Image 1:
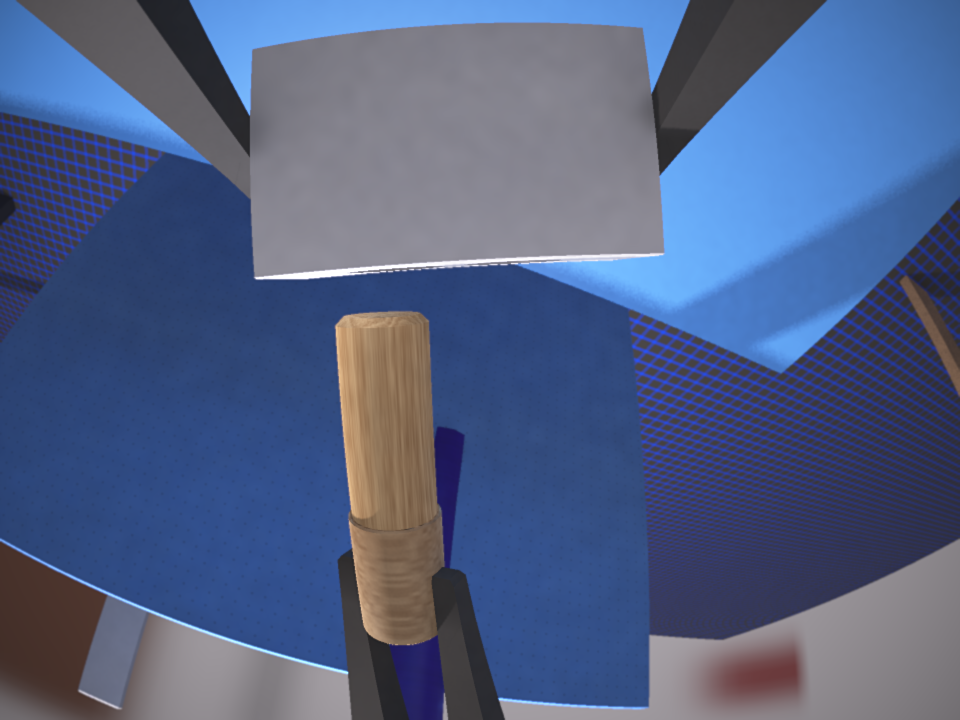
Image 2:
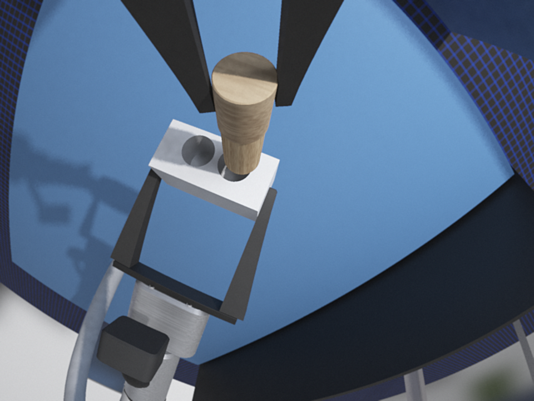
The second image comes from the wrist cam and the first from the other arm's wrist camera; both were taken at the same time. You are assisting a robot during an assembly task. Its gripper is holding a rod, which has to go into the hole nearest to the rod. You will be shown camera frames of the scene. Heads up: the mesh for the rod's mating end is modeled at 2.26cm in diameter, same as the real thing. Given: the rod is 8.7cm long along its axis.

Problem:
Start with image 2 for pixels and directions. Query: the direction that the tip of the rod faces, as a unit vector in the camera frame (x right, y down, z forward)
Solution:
[-0.09, 0.21, 0.97]
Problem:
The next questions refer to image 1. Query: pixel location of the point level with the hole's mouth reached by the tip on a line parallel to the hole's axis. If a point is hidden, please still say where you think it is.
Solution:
(378, 271)
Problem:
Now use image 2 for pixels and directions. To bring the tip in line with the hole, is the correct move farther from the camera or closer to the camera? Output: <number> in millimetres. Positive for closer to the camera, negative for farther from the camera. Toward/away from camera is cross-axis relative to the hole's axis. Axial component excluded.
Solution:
+0.2
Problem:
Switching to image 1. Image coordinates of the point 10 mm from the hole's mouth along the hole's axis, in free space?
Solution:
(398, 311)
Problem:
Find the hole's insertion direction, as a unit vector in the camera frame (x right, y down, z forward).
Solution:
[-0.06, -0.99, -0.15]
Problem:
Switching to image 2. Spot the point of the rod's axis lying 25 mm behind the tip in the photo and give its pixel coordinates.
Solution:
(242, 142)
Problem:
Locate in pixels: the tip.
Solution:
(242, 158)
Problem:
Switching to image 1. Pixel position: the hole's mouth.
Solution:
(395, 269)
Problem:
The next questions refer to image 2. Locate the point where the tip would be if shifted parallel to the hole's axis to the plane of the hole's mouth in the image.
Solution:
(242, 163)
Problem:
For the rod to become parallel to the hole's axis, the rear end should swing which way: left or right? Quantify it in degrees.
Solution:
2.0° left
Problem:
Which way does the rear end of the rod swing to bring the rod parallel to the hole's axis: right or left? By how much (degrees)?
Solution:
2.0° left
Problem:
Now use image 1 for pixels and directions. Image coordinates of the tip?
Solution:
(381, 314)
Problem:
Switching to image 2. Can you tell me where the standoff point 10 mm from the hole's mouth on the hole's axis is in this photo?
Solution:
(233, 160)
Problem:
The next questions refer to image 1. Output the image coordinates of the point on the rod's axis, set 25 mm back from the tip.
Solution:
(387, 415)
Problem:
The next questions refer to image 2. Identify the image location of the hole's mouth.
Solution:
(234, 165)
